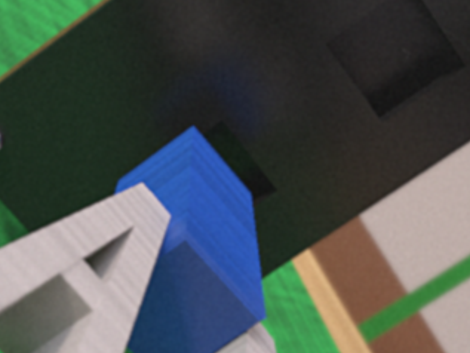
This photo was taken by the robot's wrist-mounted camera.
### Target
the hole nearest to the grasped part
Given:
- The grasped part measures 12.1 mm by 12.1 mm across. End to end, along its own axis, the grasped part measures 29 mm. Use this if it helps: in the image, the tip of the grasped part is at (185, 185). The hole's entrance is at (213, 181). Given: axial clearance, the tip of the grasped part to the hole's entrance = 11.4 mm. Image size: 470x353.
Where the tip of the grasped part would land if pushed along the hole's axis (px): (194, 155)
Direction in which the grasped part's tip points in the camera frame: [-0.11, -0.30, 0.95]
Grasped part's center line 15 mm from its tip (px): (181, 242)
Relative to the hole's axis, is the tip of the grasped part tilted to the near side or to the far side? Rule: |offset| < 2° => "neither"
neither
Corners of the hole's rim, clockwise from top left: (147, 172), (222, 119), (277, 190), (204, 240)
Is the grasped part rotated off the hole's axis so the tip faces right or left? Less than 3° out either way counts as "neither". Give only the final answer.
Left
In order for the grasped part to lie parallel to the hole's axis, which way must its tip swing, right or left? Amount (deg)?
5° right
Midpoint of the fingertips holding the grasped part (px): (187, 278)
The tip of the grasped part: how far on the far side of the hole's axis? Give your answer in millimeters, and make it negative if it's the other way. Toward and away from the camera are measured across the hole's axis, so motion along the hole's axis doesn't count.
-3.3
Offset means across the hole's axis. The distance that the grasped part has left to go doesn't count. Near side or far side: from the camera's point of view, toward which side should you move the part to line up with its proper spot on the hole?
Far side
